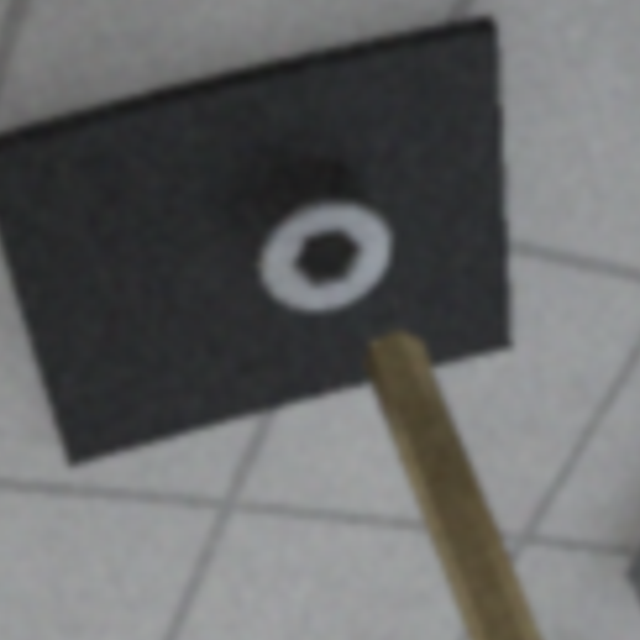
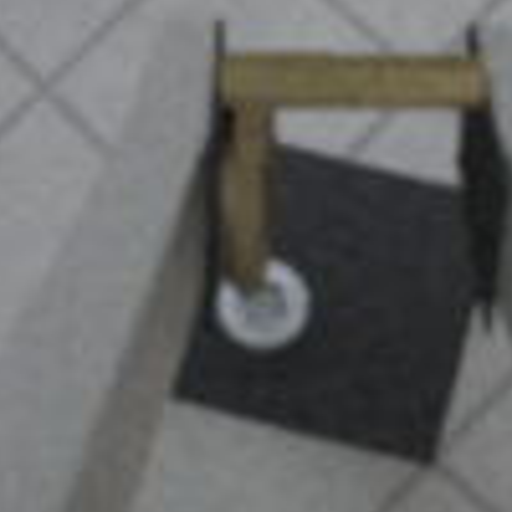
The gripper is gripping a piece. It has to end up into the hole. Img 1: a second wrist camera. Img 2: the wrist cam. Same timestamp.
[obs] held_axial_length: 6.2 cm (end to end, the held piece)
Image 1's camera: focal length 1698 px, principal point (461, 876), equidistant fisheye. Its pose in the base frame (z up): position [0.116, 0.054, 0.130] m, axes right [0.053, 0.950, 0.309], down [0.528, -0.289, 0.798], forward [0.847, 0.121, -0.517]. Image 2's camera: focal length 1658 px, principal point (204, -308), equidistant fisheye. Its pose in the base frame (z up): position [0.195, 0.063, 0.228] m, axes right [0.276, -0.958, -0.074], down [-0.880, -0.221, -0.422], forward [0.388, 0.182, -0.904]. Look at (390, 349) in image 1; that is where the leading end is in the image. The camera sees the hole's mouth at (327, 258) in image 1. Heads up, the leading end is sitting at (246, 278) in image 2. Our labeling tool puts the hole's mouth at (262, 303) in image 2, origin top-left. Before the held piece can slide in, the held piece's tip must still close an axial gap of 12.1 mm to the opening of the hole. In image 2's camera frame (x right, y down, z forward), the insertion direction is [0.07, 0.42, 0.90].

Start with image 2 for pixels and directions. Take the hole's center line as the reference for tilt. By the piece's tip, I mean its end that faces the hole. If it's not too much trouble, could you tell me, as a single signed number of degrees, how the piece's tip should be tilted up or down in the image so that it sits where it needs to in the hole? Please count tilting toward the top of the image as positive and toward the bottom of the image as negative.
+13°

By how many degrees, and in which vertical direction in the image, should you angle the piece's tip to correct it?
13° up
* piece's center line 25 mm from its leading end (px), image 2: (248, 210)
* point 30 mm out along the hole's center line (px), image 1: (429, 478)

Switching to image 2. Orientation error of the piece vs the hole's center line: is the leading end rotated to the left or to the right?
left

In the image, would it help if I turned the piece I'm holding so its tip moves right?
Yes
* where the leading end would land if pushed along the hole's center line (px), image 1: (352, 269)
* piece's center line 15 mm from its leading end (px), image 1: (447, 491)

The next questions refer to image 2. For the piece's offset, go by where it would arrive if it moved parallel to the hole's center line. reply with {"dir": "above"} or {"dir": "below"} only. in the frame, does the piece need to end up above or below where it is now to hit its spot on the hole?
{"dir": "below"}

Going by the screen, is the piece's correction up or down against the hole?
The correction is down on the screen.
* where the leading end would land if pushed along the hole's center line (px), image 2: (251, 286)
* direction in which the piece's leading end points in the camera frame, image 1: [-0.32, -0.90, 0.31]
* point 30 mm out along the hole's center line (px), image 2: (251, 286)

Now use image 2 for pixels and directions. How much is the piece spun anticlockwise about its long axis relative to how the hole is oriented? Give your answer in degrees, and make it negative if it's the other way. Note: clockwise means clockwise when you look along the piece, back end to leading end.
14

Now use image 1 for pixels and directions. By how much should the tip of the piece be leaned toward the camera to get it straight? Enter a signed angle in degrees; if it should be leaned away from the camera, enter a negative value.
-13°

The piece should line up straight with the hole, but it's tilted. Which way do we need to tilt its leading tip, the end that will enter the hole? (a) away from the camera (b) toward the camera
a
